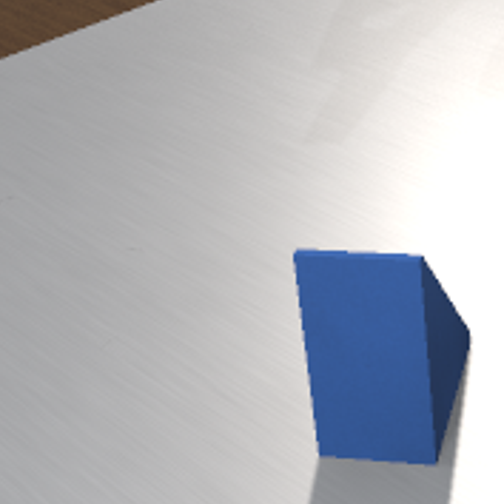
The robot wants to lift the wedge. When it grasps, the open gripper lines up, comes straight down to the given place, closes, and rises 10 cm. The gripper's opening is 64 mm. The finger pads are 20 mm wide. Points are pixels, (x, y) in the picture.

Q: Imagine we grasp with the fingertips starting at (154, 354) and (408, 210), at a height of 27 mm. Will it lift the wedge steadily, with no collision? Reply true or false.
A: false
